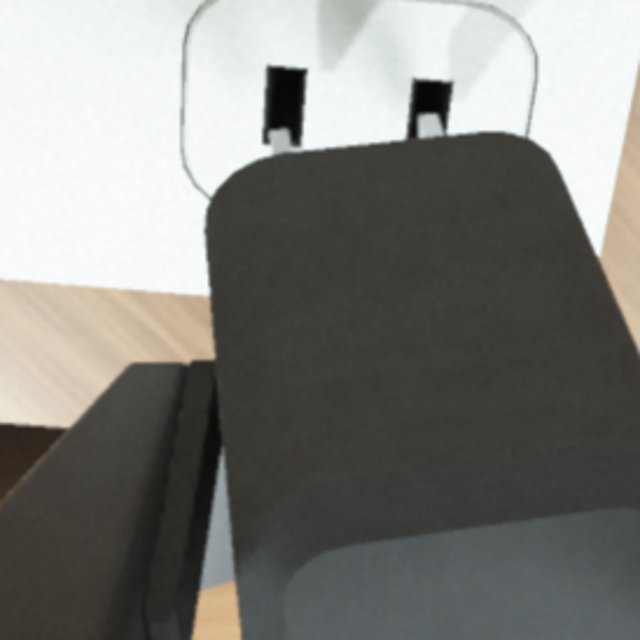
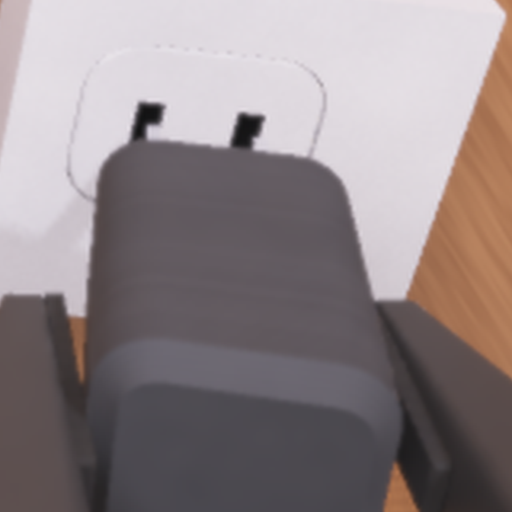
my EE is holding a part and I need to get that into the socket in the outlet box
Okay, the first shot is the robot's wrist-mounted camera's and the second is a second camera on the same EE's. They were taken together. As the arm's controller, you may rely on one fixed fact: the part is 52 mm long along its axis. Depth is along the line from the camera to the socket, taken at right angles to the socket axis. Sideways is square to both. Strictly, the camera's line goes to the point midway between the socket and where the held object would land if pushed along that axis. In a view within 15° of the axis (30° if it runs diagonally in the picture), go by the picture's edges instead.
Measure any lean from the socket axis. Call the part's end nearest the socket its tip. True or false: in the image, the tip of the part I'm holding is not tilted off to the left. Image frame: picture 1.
False
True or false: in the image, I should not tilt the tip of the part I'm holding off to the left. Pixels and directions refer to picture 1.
True
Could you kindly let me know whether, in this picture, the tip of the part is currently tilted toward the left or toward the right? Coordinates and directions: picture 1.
The tip is tilted toward the left.
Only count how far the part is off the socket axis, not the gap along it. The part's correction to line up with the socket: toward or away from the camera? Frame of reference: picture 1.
Toward
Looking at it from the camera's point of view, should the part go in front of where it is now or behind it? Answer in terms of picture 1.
front
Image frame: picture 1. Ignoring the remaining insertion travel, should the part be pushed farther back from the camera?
No.
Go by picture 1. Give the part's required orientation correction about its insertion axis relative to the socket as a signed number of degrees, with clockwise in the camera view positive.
6°
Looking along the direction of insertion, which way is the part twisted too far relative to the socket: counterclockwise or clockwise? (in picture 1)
counterclockwise
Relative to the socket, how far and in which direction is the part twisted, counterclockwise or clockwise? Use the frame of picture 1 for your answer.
It's twisted 6° counterclockwise.
